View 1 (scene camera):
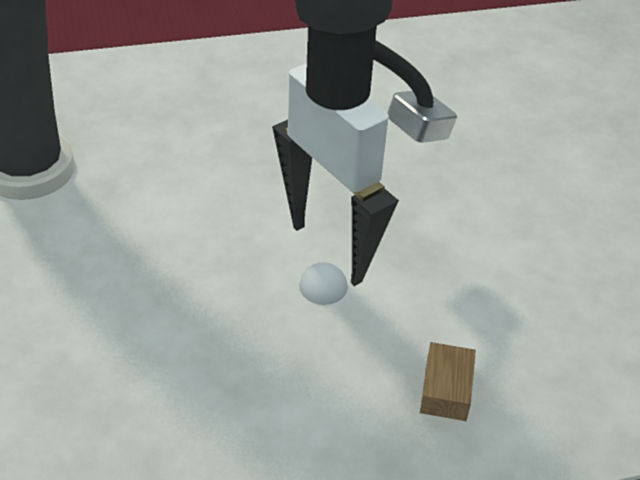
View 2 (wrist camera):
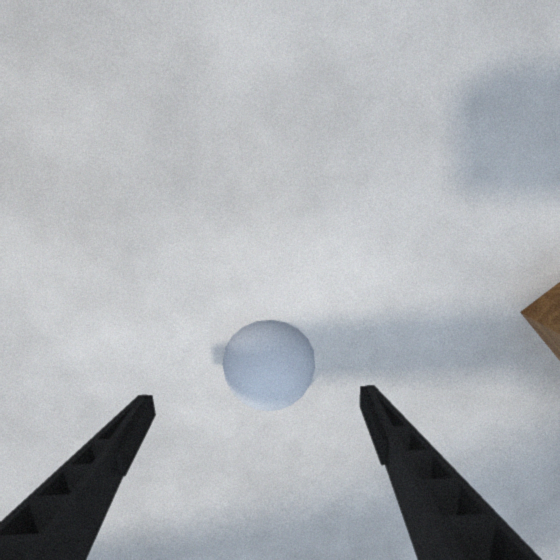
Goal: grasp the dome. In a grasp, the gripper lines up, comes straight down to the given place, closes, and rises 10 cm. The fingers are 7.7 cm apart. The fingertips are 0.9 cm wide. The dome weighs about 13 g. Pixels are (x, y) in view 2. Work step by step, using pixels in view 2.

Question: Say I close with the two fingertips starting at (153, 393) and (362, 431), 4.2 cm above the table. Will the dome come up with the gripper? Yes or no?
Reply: Way in: clear.
Between the pads: nothing. They close 2.0 cm short of it.
Answer: No
